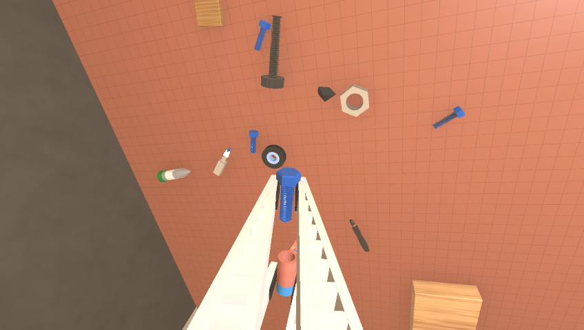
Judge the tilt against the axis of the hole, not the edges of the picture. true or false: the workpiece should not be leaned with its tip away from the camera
true

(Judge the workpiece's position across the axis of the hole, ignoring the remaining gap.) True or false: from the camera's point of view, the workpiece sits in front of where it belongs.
False

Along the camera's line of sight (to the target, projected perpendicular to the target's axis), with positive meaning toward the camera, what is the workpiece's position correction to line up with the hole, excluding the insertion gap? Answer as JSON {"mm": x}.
{"mm": 2.8}

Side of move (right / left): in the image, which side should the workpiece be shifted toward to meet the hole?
Right
